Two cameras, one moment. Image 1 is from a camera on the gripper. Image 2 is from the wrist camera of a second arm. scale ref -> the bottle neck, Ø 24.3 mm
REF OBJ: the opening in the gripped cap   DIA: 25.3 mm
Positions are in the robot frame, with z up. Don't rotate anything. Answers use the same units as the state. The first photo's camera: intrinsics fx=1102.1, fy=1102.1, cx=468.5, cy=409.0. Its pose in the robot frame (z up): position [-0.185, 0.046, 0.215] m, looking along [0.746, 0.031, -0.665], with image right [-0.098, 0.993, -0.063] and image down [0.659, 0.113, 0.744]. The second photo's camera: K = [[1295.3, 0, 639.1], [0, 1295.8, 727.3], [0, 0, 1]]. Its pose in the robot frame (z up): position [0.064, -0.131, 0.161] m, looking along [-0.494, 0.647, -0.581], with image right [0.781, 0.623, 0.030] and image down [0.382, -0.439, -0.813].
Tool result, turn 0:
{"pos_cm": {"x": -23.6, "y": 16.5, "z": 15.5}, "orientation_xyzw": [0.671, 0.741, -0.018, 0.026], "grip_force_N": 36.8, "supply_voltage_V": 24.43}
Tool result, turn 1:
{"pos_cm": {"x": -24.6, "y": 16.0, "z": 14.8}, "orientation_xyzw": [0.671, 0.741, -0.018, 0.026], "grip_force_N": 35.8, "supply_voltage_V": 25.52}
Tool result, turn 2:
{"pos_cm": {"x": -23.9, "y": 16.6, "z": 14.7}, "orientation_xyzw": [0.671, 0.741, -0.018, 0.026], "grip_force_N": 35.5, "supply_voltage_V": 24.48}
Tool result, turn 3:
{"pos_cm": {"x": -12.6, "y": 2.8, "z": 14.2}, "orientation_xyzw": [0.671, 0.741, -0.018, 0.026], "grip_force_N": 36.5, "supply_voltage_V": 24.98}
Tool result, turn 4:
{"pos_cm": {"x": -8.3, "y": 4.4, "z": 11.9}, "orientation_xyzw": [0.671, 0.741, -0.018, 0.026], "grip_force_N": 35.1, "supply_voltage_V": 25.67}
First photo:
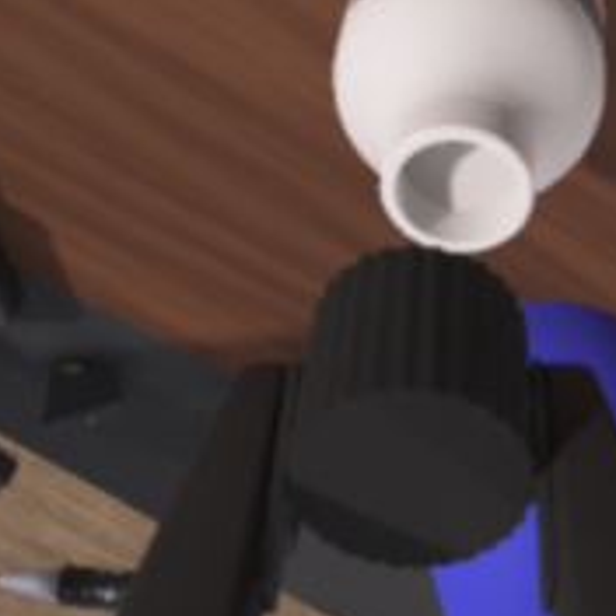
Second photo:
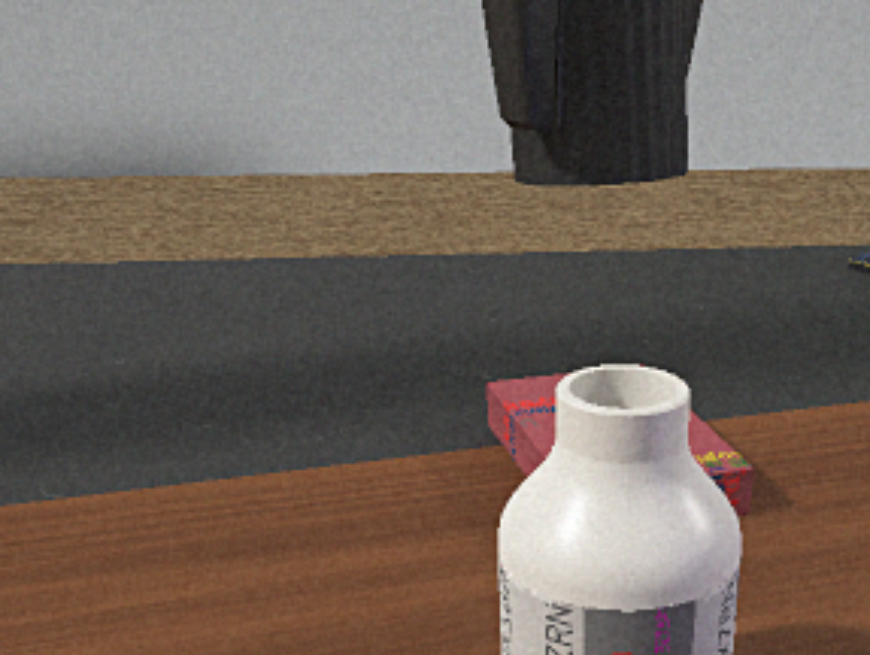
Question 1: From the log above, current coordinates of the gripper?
{"x": -8.3, "y": 4.4, "z": 11.9}

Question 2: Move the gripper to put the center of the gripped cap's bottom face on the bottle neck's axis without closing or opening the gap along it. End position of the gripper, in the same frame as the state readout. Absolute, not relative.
{"x": -8.0, "y": 4.7, "z": 11.9}

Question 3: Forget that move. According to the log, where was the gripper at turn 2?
{"x": -23.9, "y": 16.6, "z": 14.7}
